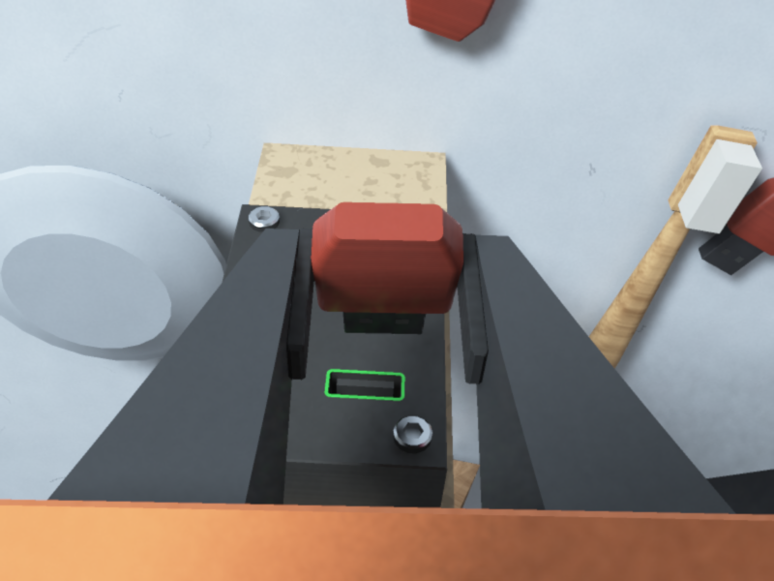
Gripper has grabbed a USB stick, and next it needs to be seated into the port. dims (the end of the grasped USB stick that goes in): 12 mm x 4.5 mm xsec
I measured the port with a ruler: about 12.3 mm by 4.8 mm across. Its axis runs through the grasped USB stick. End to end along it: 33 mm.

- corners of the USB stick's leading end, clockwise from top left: (345, 306), (422, 307), (422, 334), (344, 333)
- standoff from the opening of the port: 0.0156 m
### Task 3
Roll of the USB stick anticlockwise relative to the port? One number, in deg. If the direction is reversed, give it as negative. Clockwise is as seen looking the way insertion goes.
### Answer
2
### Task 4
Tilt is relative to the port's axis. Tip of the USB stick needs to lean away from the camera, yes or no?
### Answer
No
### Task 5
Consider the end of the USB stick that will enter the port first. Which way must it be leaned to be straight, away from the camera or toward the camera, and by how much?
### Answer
Toward the camera, 21°
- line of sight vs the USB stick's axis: 21°
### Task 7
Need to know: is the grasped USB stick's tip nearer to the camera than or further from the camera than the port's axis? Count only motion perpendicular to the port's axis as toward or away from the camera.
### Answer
further
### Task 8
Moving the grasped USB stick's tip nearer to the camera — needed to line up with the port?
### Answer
yes
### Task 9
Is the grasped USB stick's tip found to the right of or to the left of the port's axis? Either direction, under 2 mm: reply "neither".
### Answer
right
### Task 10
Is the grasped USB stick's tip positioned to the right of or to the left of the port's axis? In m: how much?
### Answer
0.0025 m right
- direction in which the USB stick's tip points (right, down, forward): [-0.02, 0.40, 0.92]
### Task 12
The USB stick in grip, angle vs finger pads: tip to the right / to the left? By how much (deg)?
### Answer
1° right
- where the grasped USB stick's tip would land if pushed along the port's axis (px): (380, 381)
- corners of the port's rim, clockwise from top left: (329, 371), (401, 375), (401, 398), (327, 394)
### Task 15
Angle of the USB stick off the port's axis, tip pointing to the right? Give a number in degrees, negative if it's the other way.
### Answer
0
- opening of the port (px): (365, 384)
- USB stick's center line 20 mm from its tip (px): (386, 266)
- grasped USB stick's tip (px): (383, 320)
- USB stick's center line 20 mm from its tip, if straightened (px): (389, 223)
